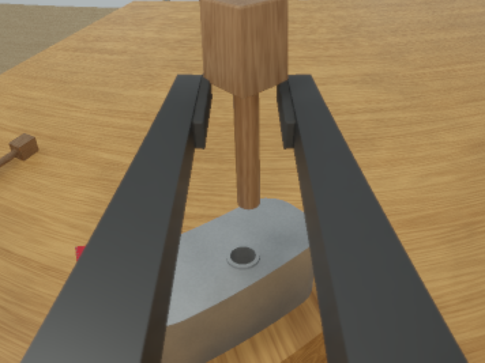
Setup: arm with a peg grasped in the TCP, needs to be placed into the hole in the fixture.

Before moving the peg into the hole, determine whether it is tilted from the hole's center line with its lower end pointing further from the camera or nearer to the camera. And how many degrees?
0°

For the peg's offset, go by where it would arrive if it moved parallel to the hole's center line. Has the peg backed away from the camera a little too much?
Yes

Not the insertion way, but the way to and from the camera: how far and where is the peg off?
7 mm too far from the camera

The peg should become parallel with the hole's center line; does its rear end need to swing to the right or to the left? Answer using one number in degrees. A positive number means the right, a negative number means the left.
-1

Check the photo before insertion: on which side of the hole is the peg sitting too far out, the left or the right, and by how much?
The right, 3 mm

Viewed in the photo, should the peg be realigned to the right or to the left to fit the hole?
Left

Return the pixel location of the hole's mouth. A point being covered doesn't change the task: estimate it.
x=242, y=255

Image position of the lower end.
x=248, y=204

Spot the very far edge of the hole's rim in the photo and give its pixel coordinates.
x=242, y=246

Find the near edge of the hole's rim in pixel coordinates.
x=243, y=264

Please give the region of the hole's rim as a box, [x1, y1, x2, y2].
[230, 246, 255, 264]

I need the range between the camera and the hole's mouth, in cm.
13.3 cm

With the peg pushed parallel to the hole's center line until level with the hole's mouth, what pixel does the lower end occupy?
x=250, y=240
